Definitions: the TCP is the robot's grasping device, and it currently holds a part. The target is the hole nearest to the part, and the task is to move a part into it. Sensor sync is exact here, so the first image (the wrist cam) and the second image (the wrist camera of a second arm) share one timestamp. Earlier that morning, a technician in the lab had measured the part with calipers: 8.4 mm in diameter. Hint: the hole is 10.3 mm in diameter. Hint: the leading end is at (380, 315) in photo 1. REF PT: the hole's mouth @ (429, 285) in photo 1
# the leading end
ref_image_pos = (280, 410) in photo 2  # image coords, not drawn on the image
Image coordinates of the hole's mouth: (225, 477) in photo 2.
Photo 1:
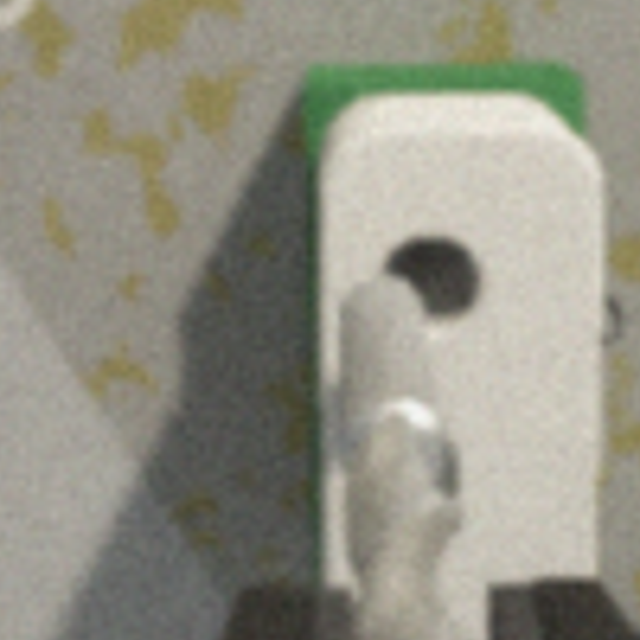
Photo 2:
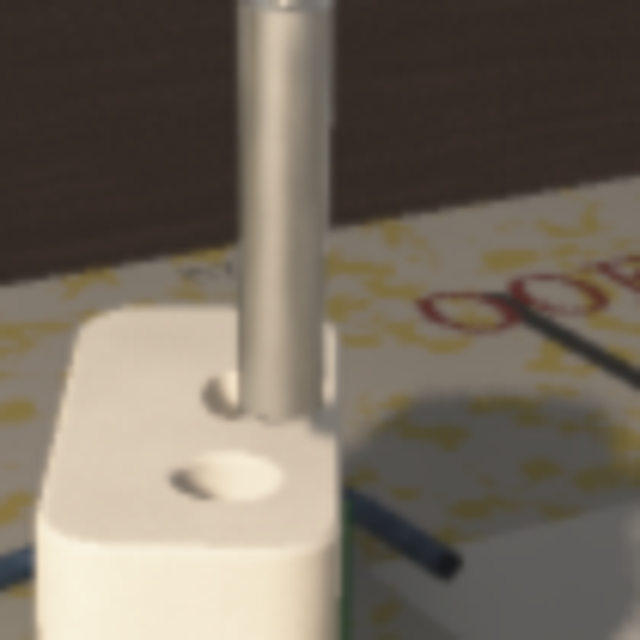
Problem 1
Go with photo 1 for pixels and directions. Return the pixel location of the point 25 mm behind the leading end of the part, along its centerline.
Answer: (389, 392)
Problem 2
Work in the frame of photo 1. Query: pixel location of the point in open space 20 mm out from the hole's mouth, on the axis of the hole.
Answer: (442, 339)
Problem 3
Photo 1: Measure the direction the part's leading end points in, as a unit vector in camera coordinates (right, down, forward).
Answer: [0.04, -0.20, 0.98]
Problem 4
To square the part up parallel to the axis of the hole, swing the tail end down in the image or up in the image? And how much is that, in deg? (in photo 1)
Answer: 0.0°
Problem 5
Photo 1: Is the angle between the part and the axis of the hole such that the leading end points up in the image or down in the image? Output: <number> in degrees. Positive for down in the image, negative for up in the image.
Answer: 0.0
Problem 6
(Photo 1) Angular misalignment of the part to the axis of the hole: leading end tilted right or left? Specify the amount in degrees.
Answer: 0.0°
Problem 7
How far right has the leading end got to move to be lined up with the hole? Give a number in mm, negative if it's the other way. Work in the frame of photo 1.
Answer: 5.2
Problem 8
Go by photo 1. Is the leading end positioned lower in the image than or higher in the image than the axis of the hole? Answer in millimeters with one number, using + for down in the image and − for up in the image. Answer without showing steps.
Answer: 1.4
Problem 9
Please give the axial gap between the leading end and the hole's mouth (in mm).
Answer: 6.6 mm
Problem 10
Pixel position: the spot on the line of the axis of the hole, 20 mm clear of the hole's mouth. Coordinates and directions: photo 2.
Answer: (227, 284)
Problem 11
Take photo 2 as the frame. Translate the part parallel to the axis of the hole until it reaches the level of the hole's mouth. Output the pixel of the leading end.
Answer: (279, 472)
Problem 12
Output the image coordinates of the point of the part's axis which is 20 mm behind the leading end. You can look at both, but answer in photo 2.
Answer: (284, 215)
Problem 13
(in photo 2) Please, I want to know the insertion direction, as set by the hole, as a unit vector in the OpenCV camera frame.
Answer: [-0.02, 0.93, 0.37]
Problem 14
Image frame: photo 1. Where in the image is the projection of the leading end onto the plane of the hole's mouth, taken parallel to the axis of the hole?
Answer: (378, 298)
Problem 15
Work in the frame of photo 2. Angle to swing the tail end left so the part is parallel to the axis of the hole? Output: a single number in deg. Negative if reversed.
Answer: 0.0
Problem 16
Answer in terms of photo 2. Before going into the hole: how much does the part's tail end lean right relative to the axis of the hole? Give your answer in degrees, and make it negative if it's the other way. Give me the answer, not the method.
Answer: 0.0
